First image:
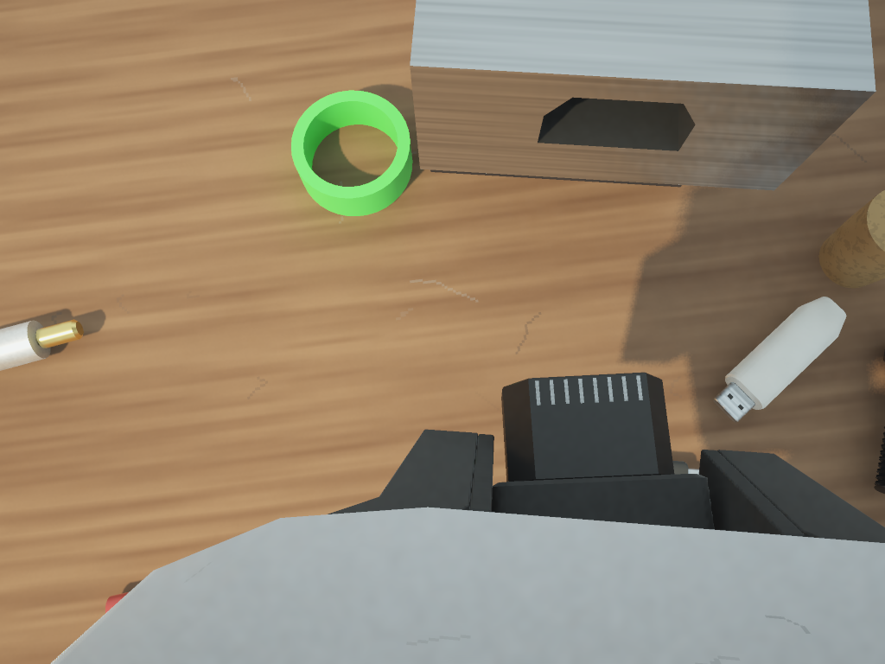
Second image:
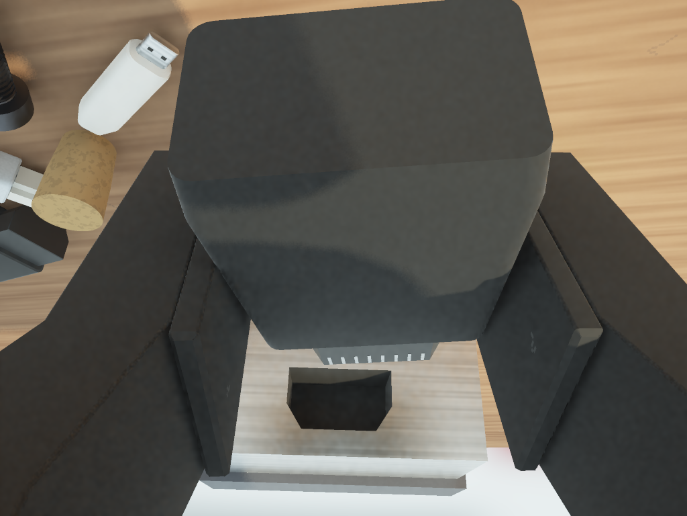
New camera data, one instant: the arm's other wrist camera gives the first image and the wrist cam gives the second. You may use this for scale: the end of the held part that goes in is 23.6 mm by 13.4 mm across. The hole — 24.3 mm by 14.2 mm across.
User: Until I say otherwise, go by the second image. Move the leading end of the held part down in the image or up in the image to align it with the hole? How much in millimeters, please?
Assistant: 1.3 mm down
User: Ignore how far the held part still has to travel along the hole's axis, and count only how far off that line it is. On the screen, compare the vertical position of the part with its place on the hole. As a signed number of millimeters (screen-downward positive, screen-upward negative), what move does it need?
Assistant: +1.3 mm
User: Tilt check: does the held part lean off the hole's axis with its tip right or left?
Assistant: Right
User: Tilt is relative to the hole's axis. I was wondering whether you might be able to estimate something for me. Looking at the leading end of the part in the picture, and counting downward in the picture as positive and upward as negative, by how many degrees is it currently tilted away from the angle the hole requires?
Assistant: -1.8°
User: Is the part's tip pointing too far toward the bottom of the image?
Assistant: No
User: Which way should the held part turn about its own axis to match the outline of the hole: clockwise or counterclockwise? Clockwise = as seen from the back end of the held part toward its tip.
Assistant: Clockwise
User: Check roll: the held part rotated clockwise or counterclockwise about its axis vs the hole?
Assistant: Counterclockwise
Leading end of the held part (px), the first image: [580, 384]
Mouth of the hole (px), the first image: [617, 125]
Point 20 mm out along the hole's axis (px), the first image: [615, 240]
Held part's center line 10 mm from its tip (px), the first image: [587, 451]
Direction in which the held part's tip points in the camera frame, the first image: [-0.04, -0.96, 0.27]
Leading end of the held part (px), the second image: [374, 322]
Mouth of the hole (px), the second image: [339, 398]
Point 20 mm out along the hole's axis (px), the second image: [342, 372]
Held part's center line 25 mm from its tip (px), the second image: [367, 249]
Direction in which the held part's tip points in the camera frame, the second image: [0.08, 0.45, 0.89]
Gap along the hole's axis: 43.0 mm
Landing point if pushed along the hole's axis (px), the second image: [359, 393]
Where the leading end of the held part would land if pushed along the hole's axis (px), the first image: [587, 128]
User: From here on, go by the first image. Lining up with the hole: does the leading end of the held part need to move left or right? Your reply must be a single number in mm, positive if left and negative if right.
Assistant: -4.7
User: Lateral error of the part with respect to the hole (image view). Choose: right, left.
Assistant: Left
